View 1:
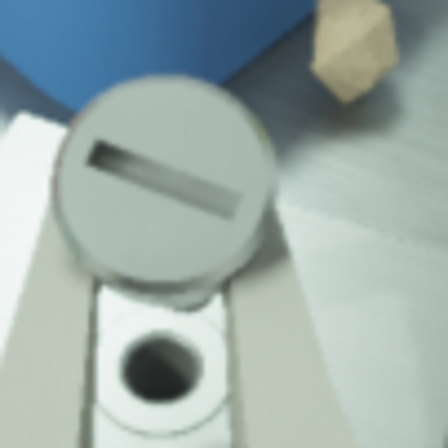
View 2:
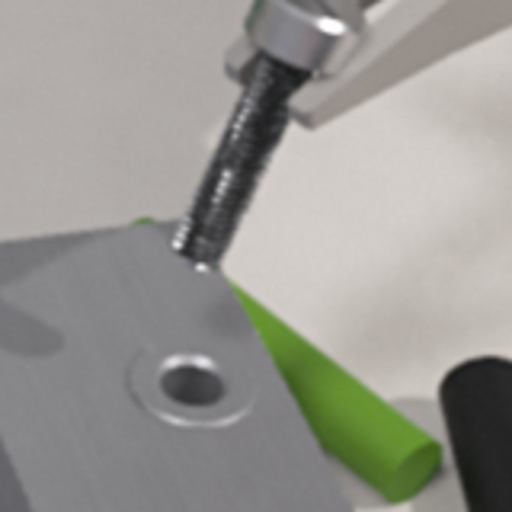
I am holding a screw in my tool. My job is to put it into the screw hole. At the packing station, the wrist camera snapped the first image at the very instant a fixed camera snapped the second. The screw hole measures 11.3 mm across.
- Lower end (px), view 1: (184, 279)
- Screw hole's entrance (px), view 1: (160, 367)
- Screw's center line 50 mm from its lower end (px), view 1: (164, 186)
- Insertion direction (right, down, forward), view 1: [0.03, 0.69, 0.73]
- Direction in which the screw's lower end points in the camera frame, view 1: [0.05, 0.39, 0.92]
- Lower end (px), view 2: (194, 256)
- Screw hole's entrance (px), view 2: (192, 380)
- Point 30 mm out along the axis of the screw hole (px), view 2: (215, 254)
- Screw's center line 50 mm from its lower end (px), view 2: (312, 10)
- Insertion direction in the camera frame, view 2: [0.01, 0.78, 0.63]
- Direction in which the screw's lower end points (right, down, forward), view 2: [-0.29, 0.84, 0.46]
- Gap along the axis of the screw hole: 27.0 mm
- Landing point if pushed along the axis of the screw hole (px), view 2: (174, 370)
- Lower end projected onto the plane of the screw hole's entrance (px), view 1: (185, 362)
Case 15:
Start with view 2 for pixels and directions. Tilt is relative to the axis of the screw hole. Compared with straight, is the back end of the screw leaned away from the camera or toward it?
Away from the camera
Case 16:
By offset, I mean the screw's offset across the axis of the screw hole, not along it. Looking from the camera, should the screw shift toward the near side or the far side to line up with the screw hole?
Near side
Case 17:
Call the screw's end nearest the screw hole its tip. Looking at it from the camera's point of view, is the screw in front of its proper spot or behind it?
behind
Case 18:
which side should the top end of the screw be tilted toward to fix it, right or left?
left
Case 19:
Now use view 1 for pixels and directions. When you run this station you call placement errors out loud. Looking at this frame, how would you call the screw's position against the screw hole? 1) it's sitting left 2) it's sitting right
2
